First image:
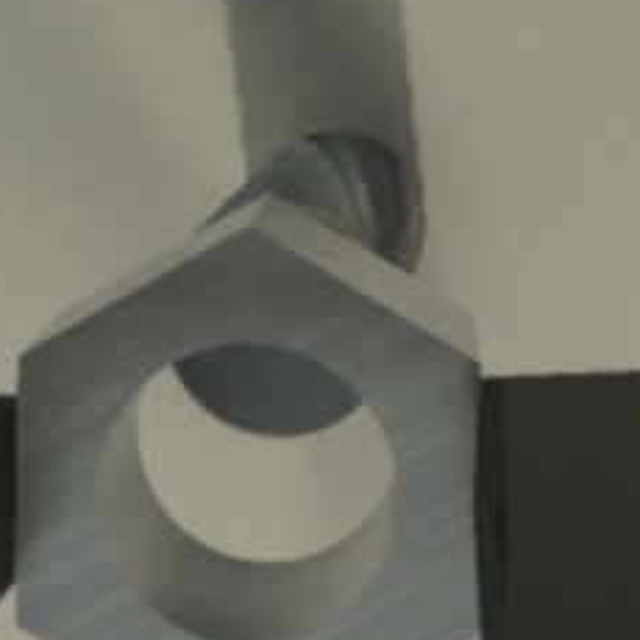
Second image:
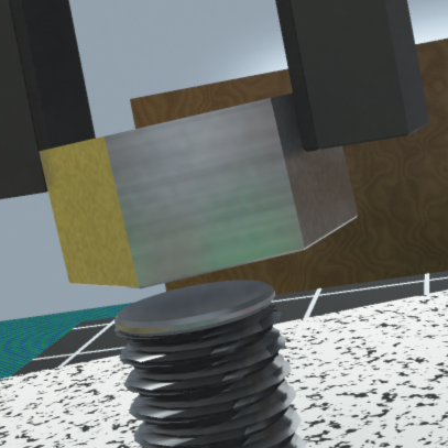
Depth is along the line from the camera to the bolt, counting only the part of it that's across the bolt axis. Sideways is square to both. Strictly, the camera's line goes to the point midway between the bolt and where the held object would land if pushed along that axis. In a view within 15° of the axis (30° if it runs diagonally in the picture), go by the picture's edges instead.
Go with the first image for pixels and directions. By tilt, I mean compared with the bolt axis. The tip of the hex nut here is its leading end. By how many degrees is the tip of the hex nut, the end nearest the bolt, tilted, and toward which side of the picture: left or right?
2° to the left
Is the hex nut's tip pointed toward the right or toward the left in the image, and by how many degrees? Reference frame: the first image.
Toward the left, 2°
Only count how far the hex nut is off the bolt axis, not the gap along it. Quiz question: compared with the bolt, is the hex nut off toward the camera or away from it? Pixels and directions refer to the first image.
Away from it
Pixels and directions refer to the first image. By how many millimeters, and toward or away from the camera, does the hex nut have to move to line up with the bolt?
8.0 mm toward the camera.
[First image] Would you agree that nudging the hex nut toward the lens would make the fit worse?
No
